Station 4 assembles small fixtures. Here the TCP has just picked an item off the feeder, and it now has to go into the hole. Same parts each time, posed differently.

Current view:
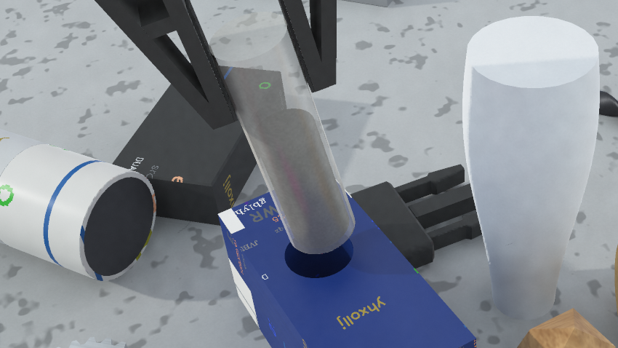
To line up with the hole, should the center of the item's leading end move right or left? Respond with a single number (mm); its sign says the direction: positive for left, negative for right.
2

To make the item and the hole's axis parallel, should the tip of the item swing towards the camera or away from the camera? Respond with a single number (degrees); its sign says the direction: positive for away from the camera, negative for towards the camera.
-1

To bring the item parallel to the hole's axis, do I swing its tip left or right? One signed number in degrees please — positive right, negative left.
-9

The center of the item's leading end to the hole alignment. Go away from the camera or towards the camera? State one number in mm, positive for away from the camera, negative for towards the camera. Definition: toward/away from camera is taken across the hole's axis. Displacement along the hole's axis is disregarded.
0

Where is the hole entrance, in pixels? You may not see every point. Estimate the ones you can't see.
[318, 252]

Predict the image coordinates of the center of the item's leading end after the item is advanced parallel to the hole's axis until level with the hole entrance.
[326, 250]

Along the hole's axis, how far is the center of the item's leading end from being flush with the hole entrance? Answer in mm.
7 mm

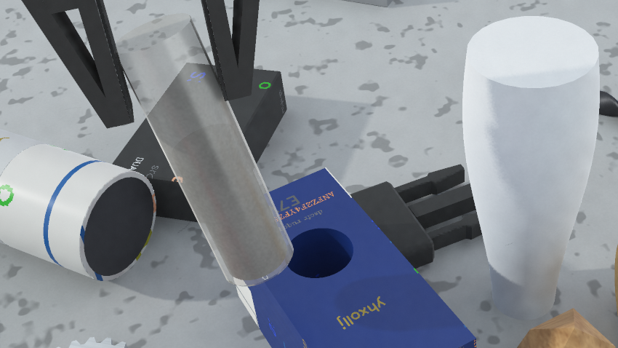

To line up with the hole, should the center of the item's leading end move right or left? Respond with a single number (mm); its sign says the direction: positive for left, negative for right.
-14

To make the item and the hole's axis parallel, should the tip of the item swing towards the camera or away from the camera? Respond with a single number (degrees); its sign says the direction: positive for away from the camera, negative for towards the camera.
12

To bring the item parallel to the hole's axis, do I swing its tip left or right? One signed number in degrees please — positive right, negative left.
-12

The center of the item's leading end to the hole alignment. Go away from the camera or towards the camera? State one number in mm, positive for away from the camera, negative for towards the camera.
14

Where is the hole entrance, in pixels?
[318, 252]

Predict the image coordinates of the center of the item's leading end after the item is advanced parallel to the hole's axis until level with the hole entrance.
[269, 305]

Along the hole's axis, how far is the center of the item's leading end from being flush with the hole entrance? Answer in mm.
14 mm

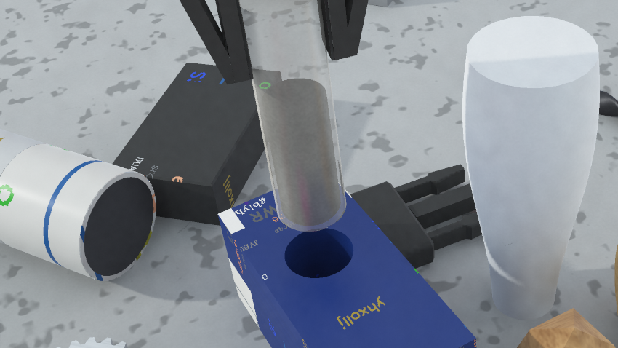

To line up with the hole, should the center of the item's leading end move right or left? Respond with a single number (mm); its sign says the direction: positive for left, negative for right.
0

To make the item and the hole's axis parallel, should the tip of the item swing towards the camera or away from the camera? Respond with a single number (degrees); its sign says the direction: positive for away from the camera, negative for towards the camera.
0

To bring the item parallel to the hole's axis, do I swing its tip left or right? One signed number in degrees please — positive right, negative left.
0

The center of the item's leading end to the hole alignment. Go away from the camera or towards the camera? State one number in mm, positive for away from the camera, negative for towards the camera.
0

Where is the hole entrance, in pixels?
[318, 252]

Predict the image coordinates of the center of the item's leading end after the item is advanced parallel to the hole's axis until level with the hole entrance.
[318, 252]

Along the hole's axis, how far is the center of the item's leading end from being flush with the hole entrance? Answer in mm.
15 mm

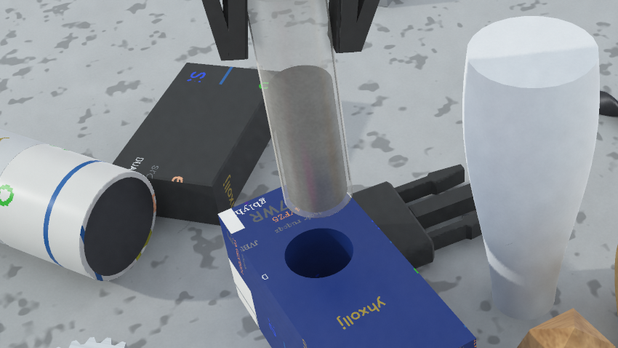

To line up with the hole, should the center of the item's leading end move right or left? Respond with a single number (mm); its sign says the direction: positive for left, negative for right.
2

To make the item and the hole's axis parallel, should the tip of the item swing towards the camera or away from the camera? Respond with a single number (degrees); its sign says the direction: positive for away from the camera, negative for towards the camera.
-1

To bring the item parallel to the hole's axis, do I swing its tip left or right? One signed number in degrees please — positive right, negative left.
-1

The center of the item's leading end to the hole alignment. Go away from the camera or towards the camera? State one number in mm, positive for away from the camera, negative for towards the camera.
-2

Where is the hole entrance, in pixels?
[318, 252]

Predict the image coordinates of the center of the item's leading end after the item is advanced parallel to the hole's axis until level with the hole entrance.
[326, 245]

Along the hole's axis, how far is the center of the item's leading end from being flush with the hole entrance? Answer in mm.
17 mm

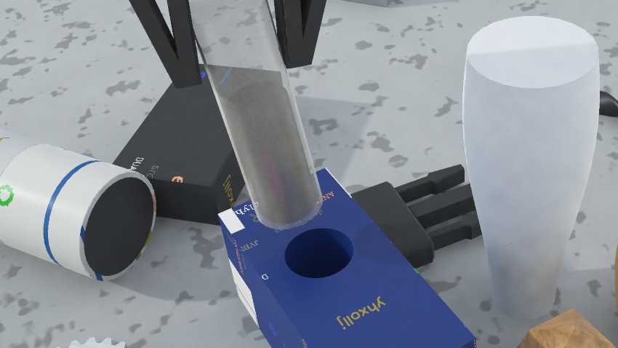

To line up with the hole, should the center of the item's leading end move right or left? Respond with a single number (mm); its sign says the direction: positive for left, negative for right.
-5

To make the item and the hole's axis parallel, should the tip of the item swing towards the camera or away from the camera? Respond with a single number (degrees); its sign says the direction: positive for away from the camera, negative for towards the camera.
-1

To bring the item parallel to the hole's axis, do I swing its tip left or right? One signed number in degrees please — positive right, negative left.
-5

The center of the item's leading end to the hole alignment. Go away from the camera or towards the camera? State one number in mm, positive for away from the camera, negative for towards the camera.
-5

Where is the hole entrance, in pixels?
[318, 252]

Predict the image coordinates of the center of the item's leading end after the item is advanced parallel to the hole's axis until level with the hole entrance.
[296, 242]

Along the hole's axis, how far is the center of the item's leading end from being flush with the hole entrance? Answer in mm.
12 mm

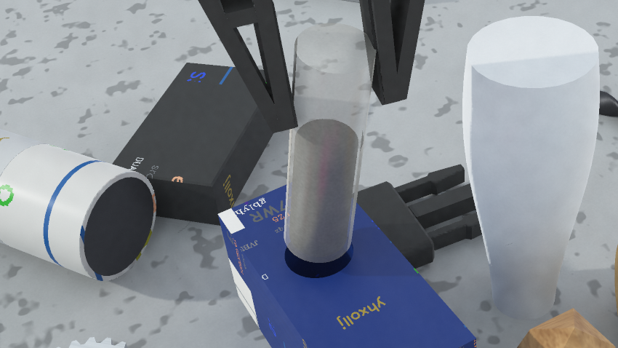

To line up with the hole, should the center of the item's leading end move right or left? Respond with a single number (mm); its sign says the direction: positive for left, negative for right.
0

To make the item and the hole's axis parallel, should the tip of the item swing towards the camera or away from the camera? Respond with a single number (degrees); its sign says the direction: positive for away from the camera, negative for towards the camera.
-6

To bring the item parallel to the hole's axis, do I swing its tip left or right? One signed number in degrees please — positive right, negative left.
9

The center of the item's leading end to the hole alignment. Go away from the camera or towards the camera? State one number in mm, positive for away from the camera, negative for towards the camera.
0

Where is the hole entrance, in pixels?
[318, 252]

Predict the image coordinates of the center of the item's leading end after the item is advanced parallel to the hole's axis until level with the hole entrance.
[319, 251]

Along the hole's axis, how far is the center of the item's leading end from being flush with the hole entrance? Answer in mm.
5 mm

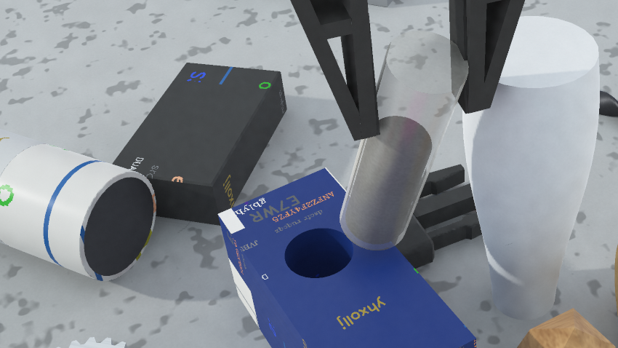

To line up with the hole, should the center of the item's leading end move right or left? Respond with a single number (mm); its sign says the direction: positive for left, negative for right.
14

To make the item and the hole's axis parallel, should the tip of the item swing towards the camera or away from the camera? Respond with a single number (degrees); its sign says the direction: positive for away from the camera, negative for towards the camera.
-15

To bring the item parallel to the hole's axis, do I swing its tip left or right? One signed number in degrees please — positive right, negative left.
13

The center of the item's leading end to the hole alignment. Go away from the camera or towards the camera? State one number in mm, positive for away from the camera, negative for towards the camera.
-1

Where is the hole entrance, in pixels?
[318, 252]

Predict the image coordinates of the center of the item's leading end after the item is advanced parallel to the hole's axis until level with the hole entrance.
[374, 241]

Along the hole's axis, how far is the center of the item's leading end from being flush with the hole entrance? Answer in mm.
7 mm
